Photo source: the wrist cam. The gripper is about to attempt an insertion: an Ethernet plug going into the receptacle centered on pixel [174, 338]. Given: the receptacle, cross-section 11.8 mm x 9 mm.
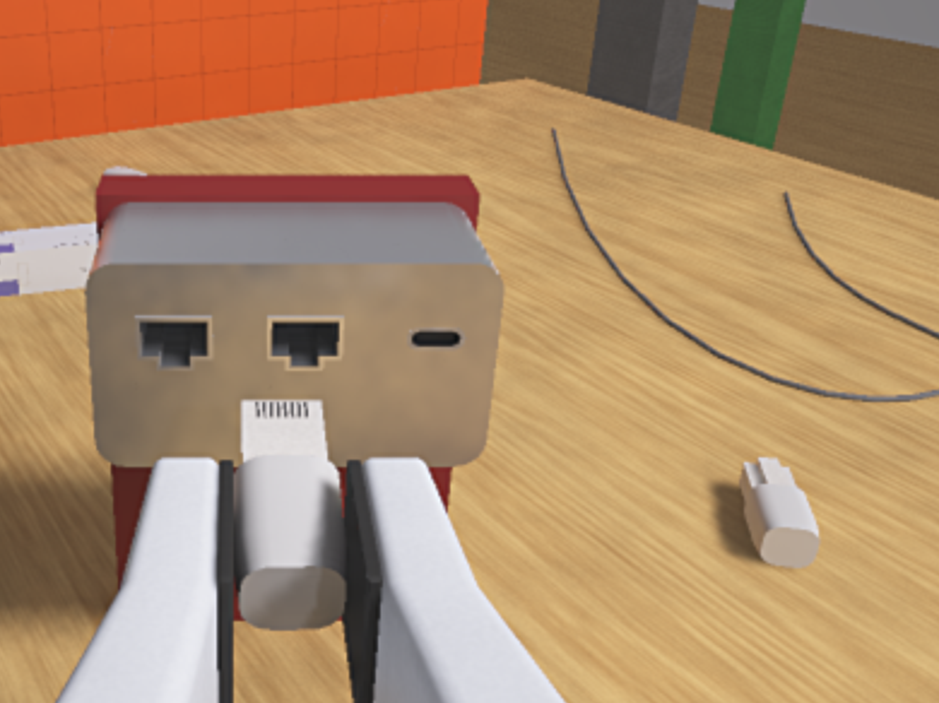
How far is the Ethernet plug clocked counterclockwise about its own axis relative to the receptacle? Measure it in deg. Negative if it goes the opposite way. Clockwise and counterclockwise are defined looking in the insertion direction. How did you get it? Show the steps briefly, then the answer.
Across its leading end, its midline runs from (241, 417) to (319, 417)
Matched to the receptacle, that would run from (241, 417) to (319, 417)
So it's rolled about 0°
=> 0
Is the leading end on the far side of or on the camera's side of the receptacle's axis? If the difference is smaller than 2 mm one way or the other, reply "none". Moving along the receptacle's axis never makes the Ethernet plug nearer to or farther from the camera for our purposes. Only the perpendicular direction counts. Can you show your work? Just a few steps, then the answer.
Leading end at (280, 417), receptacle at (174, 338)
Gap along the axis ≈ 32.2 mm
Pushed straight in, it lands at (273, 325)
Its miss has a component of 16.0 px towards the camera
Scale that way ≈ 5.18 px/mm
Offset = 16.0 / 5.18 = 3.1 mm
=> Camera's side
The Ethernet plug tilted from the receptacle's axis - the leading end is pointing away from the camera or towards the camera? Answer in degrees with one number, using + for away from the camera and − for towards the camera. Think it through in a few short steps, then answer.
If it were straight, the Ethernet plug would be seen about 30° from end-on
It's seen about 40° from end-on
Its tail end leans 40 - 30 = 10° away from the camera, so its leading end points towards the camera
=> -10
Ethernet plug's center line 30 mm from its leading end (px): (290, 570)
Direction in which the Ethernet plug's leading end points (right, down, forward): [-0.01, -0.60, 0.80]
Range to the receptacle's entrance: 19.3 cm
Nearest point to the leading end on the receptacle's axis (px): (163, 432)
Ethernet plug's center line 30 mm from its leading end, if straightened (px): (289, 538)
